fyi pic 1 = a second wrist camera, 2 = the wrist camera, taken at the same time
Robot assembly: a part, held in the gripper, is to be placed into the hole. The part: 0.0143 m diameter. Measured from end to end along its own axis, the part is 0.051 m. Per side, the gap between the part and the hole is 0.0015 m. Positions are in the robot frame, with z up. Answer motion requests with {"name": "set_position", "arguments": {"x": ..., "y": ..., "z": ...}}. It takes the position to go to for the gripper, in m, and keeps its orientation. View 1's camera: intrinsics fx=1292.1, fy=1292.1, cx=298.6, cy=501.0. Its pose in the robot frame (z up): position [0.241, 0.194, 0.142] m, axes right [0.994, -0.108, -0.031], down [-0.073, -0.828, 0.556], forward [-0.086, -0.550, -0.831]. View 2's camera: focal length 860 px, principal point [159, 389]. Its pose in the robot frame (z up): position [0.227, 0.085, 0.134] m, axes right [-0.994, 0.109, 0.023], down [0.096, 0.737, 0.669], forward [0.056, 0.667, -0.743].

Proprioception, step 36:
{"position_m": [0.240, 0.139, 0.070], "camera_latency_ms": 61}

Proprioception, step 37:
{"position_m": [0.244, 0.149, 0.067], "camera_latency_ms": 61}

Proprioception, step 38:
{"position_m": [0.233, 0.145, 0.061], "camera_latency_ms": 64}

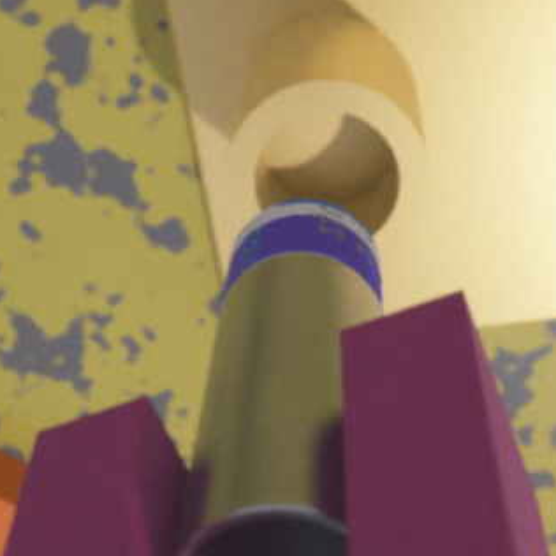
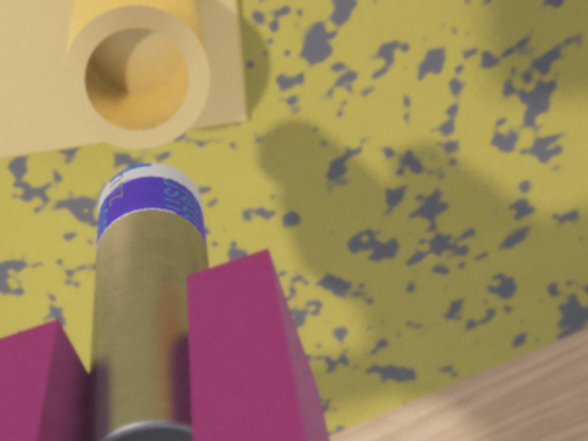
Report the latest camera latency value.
64 ms
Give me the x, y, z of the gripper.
[0.233, 0.145, 0.061]
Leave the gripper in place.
{"name": "set_position", "arguments": {"x": 0.233, "y": 0.145, "z": 0.061}}
